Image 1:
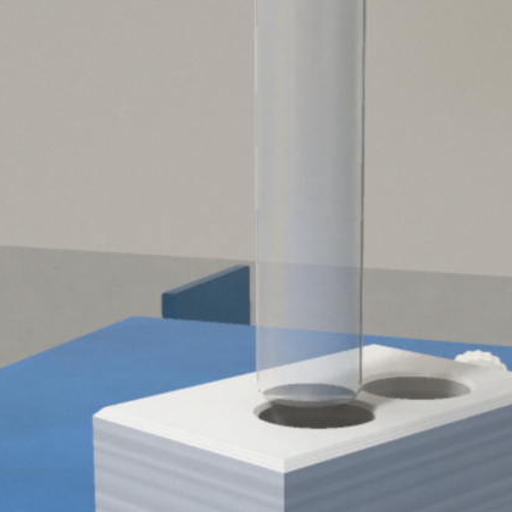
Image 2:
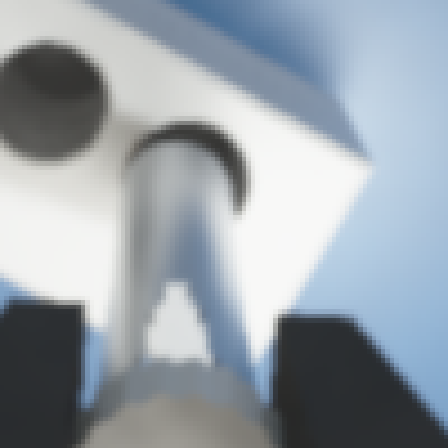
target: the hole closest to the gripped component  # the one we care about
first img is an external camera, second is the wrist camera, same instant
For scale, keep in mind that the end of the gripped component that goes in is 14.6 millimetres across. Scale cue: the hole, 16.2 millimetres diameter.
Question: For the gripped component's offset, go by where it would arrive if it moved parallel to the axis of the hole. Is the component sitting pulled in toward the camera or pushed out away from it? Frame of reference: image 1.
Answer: Pushed out away from the camera, 2.0 mm.
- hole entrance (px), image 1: (316, 411)
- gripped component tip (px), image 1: (309, 394)
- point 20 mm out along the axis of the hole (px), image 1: (317, 268)
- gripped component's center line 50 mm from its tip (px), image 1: (310, 25)
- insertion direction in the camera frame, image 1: [0.01, 0.98, 0.22]
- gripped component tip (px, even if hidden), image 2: (175, 195)
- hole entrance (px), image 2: (187, 181)
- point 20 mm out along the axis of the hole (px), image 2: (189, 214)
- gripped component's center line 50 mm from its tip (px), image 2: (176, 292)
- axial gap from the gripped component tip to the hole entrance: 1.9 mm
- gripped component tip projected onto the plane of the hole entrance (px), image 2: (175, 192)
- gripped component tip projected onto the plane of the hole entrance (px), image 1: (309, 407)
